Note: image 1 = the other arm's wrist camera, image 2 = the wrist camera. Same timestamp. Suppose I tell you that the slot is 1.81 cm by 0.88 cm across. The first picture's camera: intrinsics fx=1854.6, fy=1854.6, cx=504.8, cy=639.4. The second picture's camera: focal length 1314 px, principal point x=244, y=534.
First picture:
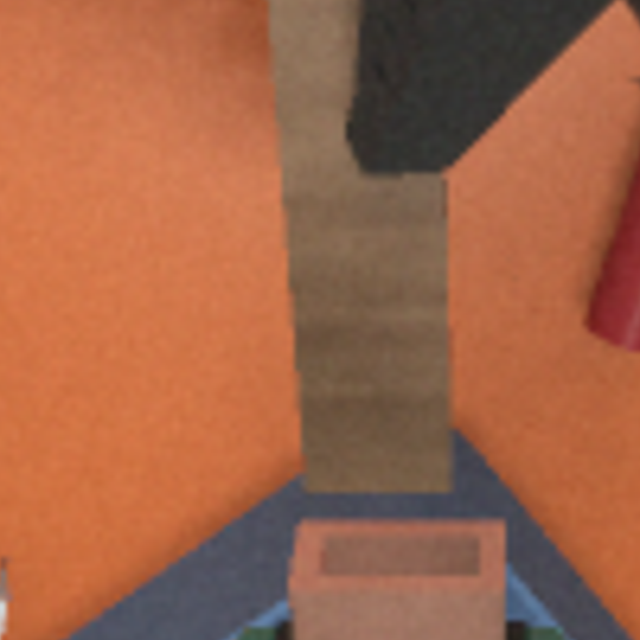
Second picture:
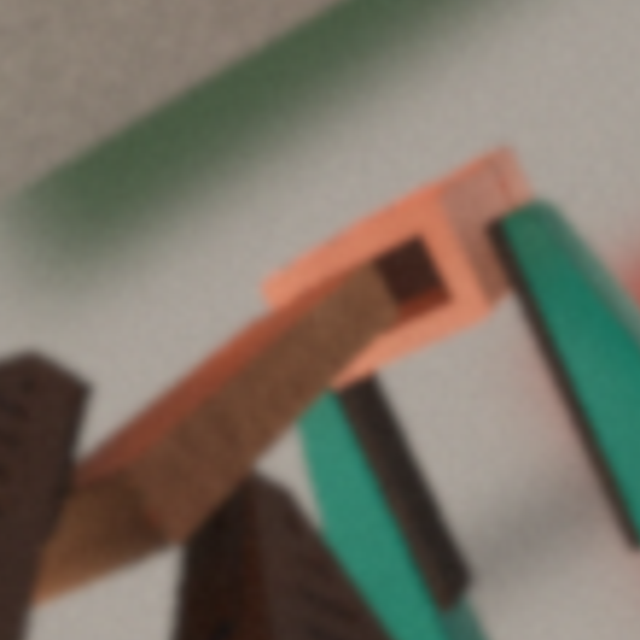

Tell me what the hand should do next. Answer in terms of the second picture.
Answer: Move the held tile 2 mm to the right. Then slide it straight in.
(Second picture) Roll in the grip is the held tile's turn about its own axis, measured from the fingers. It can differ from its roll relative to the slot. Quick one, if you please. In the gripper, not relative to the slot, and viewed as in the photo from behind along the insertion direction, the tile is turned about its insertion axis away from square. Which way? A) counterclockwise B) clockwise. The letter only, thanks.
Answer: B
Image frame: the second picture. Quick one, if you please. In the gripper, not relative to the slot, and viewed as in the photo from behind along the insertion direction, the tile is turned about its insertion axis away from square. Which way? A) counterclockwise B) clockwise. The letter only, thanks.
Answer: B
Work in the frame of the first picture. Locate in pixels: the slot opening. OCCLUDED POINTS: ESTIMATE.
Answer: x=399, y=555
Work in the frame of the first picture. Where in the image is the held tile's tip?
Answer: x=380, y=478
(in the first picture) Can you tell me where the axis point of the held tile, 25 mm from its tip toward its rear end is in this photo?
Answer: x=370, y=272
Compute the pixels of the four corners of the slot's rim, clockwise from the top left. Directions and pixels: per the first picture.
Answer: x=323, y=535, x=479, y=535, x=478, y=575, x=317, y=575
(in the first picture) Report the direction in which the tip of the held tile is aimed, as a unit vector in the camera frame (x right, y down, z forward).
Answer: [0.00, 0.80, 0.60]
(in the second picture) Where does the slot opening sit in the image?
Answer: x=371, y=299
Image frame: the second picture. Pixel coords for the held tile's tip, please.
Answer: x=324, y=317
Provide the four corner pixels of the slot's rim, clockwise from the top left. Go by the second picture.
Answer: x=291, y=296, x=421, y=230, x=456, y=301, x=325, y=362
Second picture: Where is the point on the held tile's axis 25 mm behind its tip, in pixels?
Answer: x=237, y=396
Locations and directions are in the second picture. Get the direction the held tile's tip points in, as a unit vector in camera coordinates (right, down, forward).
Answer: [0.39, -0.43, 0.82]
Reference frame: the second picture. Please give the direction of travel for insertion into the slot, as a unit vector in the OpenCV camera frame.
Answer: [0.40, -0.40, 0.82]
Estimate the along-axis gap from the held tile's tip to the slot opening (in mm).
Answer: 9
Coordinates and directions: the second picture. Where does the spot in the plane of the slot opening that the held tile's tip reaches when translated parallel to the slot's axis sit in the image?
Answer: x=352, y=296
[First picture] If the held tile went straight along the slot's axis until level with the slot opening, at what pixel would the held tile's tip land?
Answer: x=383, y=549
